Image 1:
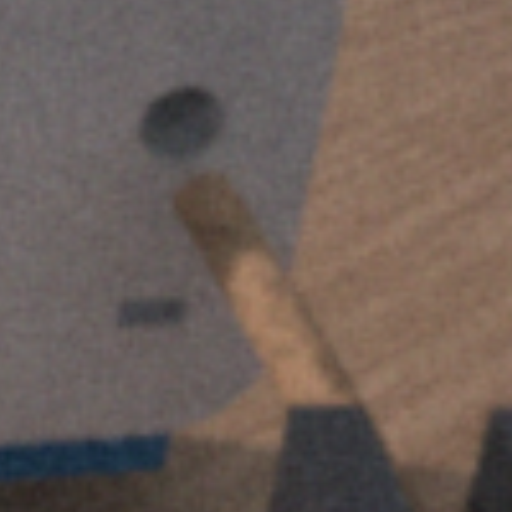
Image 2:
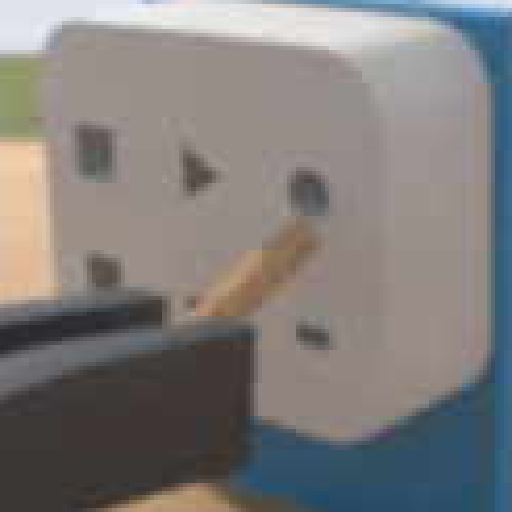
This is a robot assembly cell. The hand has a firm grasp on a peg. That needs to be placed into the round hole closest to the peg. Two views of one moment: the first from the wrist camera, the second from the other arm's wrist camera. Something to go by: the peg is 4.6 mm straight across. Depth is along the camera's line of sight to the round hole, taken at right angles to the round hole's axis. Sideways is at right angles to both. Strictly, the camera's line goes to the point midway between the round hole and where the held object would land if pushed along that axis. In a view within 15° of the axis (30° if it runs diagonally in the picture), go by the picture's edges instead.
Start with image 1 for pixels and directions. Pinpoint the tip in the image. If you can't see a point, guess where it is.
[201, 193]

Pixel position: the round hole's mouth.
[183, 125]

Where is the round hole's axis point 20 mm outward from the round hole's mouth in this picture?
[270, 290]

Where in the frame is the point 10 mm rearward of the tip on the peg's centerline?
[262, 295]

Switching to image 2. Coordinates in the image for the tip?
[300, 237]

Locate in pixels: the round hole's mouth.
[308, 195]

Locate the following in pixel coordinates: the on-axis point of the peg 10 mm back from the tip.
[257, 280]

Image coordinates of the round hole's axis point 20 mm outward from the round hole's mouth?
[185, 236]

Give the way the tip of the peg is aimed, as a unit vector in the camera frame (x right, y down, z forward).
[0.55, -0.50, 0.67]

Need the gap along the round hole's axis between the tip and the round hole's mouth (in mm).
2.9

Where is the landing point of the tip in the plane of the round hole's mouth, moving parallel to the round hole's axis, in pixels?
[317, 231]

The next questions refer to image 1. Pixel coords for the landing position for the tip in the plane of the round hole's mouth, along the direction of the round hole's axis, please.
[190, 171]

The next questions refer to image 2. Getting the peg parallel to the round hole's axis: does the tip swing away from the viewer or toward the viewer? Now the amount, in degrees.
6° toward

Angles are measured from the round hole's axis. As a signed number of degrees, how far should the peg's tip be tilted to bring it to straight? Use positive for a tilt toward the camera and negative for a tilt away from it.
+6°

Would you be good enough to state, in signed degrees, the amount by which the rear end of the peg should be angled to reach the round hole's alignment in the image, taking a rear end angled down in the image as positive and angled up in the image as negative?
-16°

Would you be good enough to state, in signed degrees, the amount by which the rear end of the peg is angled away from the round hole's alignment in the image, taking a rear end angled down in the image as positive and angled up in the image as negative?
+16°

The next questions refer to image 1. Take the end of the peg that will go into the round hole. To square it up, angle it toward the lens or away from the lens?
Away from the lens

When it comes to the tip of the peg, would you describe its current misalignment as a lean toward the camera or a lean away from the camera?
Toward
